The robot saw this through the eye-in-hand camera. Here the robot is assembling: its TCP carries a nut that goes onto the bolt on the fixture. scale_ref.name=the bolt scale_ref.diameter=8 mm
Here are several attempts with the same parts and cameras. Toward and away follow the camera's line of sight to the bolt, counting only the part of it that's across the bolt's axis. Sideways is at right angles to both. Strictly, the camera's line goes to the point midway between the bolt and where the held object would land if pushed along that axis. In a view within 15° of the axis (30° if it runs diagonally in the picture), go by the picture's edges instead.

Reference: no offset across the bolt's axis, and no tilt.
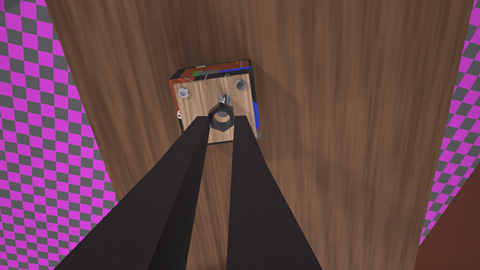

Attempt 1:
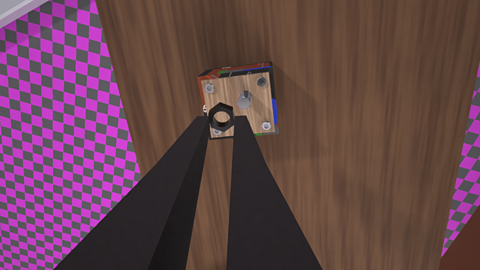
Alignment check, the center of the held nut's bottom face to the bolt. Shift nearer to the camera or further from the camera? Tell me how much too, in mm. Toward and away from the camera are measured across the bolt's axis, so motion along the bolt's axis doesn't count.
Nearer, 4 mm
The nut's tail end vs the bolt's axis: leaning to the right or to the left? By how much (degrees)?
Right, 6.5°
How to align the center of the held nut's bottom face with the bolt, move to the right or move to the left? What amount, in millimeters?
Right, 9 mm
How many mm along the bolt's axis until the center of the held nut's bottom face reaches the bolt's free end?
25 mm
